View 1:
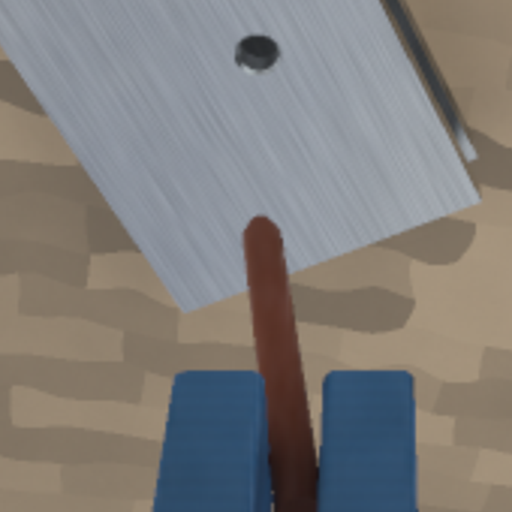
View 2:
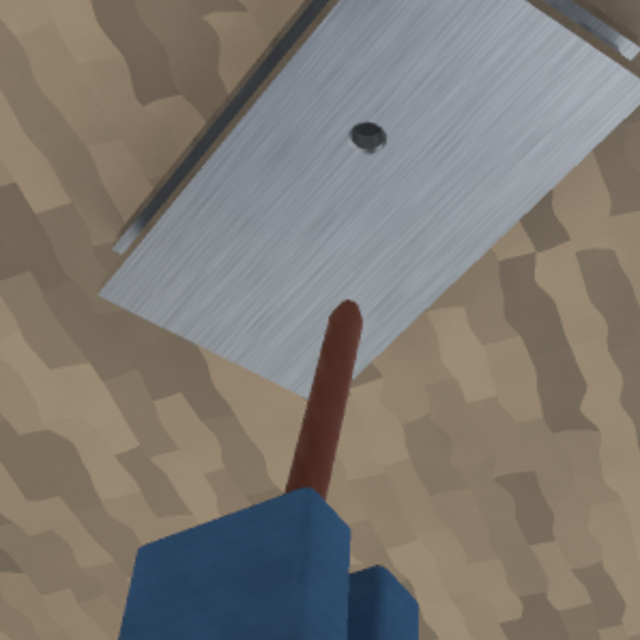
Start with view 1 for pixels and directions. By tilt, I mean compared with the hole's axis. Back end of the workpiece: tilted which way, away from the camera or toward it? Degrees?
Toward the camera, 4°

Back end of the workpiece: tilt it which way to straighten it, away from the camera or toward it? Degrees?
Away from the camera, 4°

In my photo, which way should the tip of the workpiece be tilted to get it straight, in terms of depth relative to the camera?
Toward the camera

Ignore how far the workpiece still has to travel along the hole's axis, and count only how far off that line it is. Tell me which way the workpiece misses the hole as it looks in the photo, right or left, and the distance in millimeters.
Right, 2.8 millimeters

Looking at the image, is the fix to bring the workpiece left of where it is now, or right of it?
The fix is to bring it left.

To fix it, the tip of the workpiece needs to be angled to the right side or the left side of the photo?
It needs to be angled to the right side.

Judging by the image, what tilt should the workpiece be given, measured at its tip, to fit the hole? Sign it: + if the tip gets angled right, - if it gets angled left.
7°

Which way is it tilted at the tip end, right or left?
left
